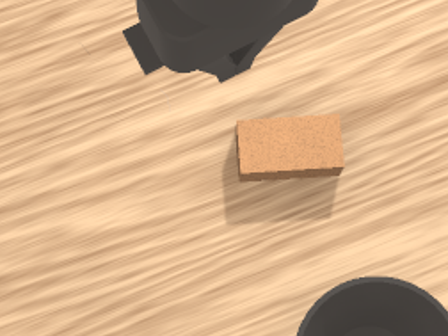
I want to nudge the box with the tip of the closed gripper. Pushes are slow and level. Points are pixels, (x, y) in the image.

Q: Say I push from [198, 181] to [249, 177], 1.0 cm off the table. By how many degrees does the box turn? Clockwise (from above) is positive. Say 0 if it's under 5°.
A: -16
